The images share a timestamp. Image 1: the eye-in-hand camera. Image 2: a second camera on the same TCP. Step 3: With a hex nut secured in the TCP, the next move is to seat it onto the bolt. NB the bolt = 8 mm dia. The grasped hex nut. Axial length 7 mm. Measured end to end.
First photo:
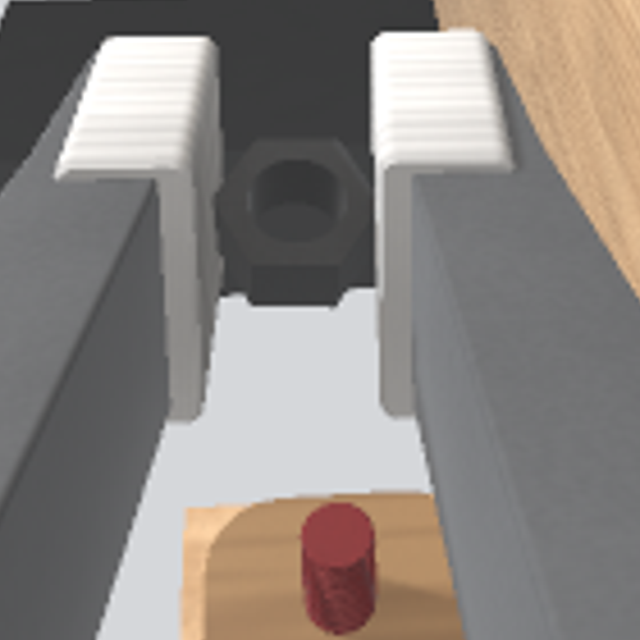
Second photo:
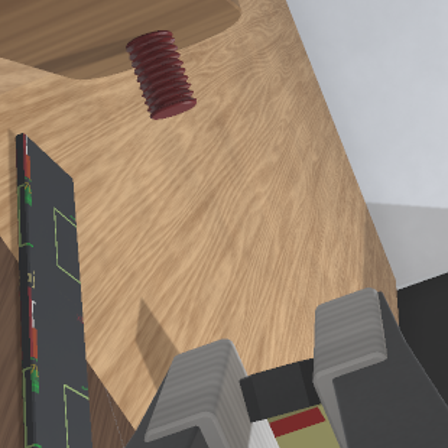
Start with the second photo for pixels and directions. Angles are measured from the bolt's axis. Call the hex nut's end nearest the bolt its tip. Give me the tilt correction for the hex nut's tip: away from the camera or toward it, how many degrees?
Toward the camera, 8°
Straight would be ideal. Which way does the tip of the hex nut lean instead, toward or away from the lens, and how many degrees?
Away from the lens, 8°
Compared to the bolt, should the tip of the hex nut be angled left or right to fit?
Left.
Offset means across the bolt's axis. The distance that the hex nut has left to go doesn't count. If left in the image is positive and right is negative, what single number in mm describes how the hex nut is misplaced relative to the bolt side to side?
-2.8 mm
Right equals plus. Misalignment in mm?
2.8 mm
